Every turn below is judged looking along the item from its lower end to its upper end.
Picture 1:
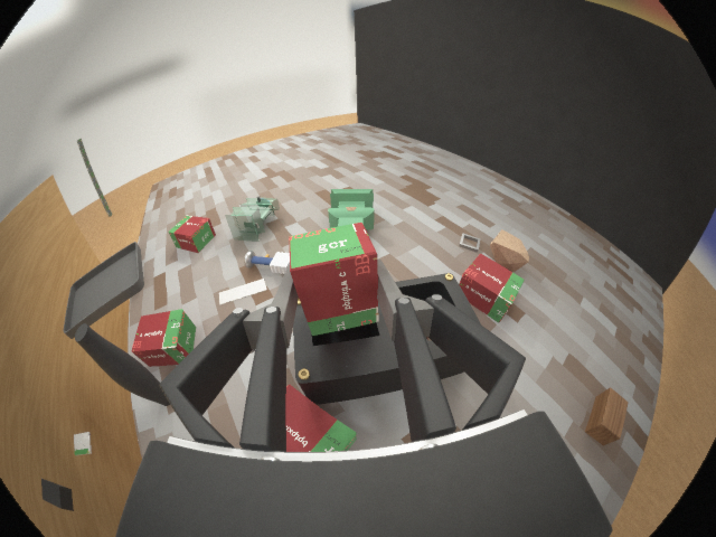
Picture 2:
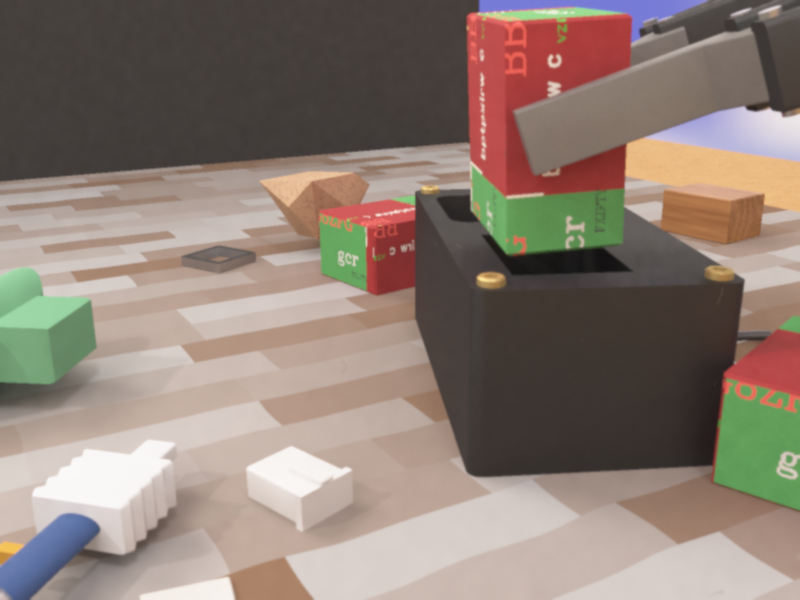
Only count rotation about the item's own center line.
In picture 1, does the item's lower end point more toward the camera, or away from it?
away
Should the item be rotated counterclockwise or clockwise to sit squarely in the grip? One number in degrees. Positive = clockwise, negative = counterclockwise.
-7
